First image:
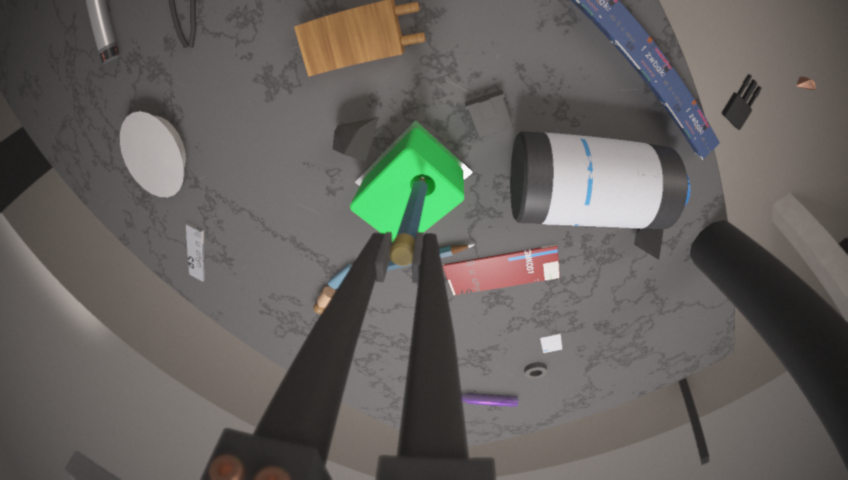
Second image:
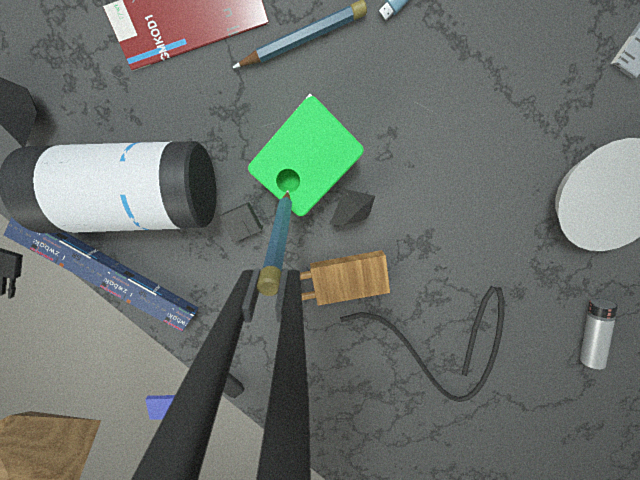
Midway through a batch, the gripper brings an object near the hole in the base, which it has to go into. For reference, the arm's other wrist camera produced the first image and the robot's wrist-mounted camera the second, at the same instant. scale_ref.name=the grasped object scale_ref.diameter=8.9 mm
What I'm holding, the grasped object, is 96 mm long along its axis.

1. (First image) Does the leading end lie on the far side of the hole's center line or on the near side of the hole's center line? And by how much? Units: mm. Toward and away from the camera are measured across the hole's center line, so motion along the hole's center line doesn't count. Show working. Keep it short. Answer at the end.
Leading end at [422, 177], hole at [422, 185]
Gap along the axis ≈ 2.0 mm
Pushed straight in, it lands at [422, 176]
Its miss has a component of 9.1 px to the near side
Scale that way ≈ 1.43 px/mm
Offset = 9.1 / 1.43 = 6.4 mm
So: Near side, 6.4 mm
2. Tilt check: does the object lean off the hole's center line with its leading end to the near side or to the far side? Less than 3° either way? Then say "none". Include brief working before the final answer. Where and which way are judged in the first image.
Leading end at [422, 177]
50 mm back along its center line: [414, 207]
If it were straight, that would be at [411, 228]
The difference has a component of 19.4 px to the near side
At about 1.73 px/mm, that's 19.4 / 1.73 = 11.2 mm
Its rear end leans asin(11.2 / 50) = 13° that way, so its leading end points to the far side
So: Far side
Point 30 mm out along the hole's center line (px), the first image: [417, 213]
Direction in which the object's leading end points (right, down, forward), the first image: [0.05, -0.43, 0.90]
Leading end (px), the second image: [287, 191]
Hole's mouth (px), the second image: [288, 180]
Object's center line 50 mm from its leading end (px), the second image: [280, 228]
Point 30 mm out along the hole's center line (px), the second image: [285, 188]
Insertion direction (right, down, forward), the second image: [-0.03, -0.31, 0.95]
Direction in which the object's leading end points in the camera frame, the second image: [0.00, -0.51, 0.86]
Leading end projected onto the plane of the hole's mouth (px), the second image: [288, 190]
